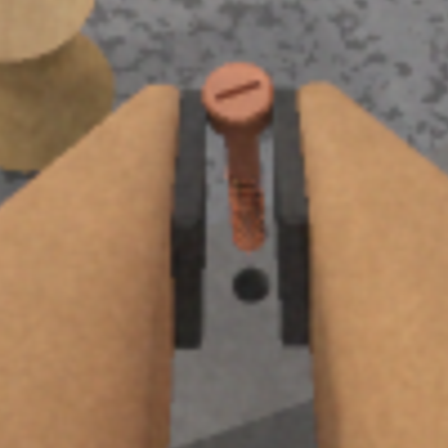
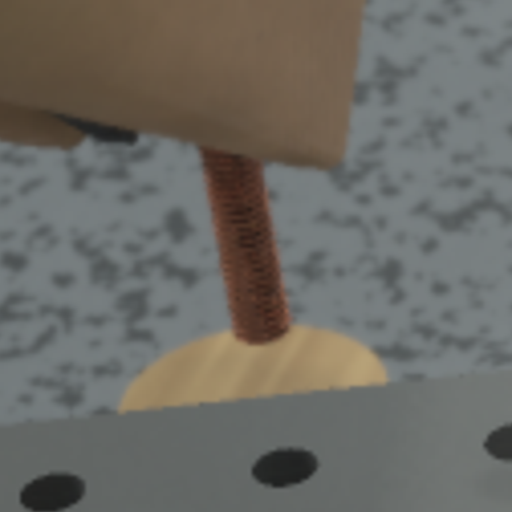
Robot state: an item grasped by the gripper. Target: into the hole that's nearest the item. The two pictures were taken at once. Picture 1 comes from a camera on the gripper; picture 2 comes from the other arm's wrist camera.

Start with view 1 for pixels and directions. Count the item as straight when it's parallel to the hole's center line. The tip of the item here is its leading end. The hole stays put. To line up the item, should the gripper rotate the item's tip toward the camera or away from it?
Rotate the tip 2° away from the camera.
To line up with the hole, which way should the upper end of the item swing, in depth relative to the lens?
Toward the lens
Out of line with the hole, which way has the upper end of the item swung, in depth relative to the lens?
Away from the lens
